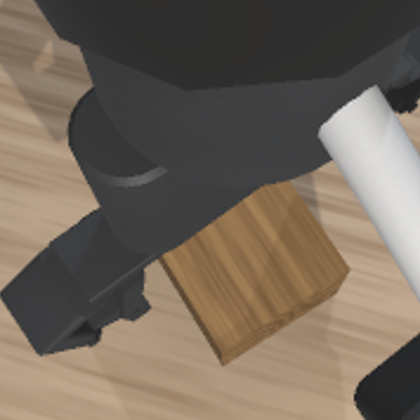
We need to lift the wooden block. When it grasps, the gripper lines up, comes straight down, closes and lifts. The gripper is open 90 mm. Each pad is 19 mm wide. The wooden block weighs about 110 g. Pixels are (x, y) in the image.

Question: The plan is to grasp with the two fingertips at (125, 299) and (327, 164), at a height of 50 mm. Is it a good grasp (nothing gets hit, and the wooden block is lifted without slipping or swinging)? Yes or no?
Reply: No
